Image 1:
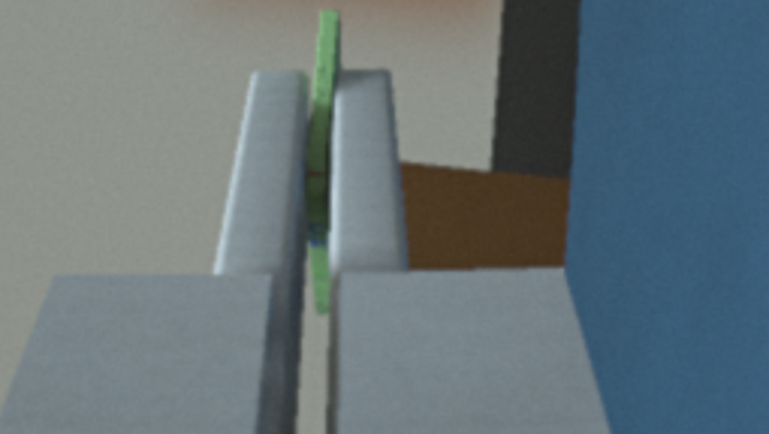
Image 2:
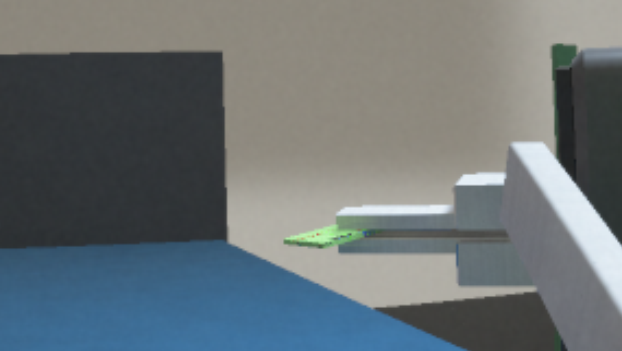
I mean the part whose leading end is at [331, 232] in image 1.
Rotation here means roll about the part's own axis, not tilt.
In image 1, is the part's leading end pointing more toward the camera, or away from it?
away
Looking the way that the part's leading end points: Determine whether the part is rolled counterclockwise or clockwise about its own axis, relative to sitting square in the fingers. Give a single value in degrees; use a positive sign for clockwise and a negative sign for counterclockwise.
4
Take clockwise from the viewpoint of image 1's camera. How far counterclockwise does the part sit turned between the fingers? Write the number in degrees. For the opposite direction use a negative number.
-4
